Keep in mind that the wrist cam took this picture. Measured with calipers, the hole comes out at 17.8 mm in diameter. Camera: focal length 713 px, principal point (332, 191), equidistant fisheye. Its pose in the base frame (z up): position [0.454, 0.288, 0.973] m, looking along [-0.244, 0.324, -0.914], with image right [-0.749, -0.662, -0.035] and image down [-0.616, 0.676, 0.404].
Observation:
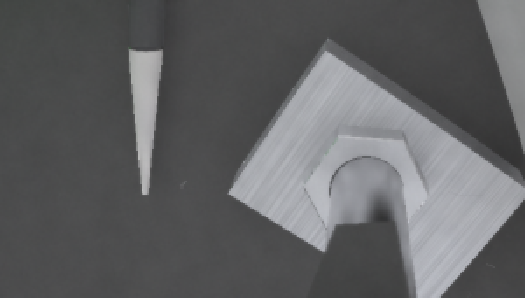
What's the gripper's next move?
It's lined up and straight, so push it straight in.
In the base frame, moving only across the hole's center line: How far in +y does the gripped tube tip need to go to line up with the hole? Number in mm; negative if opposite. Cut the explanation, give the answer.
0.1
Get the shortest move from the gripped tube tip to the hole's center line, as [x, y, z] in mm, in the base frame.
[0.1, 0.1, 0.0]
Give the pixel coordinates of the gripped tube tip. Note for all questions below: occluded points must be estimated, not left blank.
(367, 191)
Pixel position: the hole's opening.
(366, 191)
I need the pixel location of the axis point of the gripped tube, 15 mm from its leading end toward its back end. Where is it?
(367, 219)
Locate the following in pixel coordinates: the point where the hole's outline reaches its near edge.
(365, 156)
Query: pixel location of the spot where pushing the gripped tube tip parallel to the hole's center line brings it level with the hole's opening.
(367, 191)
